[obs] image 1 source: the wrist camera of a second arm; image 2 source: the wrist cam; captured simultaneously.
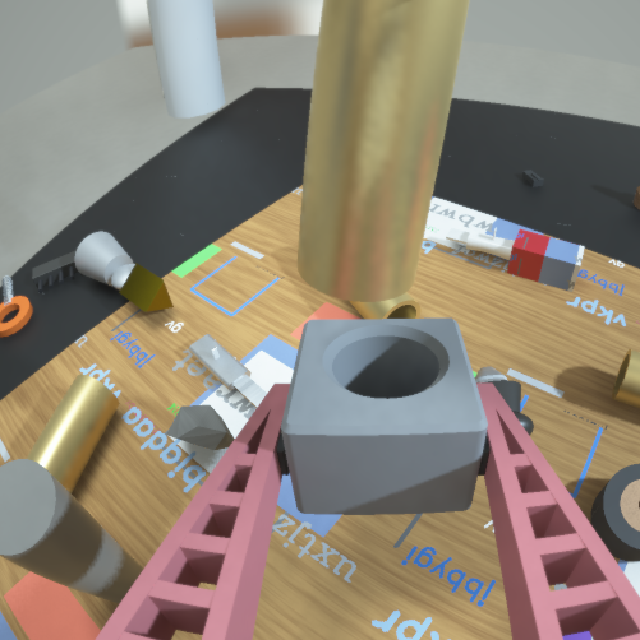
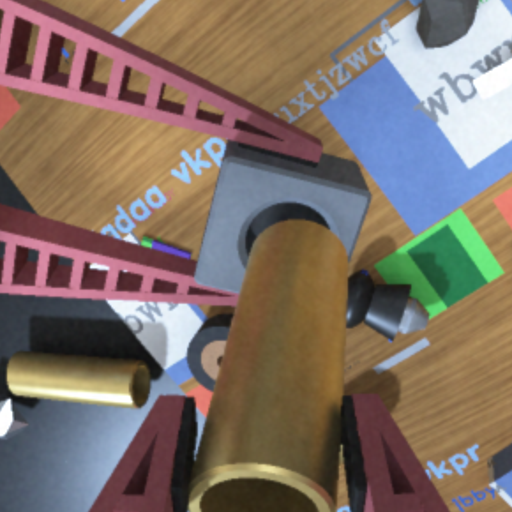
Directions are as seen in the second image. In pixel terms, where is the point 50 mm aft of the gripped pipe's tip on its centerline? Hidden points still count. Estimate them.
[275, 417]

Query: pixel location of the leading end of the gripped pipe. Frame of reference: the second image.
[298, 262]

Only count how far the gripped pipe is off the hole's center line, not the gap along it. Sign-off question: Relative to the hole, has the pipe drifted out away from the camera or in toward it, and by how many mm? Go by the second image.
In toward the camera, 6 mm

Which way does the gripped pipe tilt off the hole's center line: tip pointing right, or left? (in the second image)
right

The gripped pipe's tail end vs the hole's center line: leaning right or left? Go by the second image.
left

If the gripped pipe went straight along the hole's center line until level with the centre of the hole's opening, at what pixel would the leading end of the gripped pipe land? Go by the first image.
[359, 357]

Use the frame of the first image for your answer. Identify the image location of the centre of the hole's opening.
[386, 357]

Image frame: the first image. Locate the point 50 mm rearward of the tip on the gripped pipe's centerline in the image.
[395, 5]

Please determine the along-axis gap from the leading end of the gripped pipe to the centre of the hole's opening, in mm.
22 mm

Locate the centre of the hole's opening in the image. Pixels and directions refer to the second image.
[288, 245]

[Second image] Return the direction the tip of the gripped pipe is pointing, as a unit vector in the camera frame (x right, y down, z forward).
[0.15, -0.50, 0.85]

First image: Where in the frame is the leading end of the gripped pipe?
[356, 268]

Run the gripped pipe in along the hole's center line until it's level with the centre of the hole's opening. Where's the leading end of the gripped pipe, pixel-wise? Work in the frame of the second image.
[294, 226]

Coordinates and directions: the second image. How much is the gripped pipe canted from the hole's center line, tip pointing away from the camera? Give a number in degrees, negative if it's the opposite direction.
-6.1

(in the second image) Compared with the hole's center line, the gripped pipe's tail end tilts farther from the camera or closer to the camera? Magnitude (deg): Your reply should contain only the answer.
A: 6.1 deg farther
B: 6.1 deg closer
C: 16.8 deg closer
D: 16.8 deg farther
A

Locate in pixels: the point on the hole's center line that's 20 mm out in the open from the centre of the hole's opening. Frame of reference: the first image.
[386, 276]

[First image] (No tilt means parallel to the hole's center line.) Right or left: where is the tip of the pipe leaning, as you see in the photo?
left

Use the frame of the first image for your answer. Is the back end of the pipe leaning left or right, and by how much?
Right, 8.4°
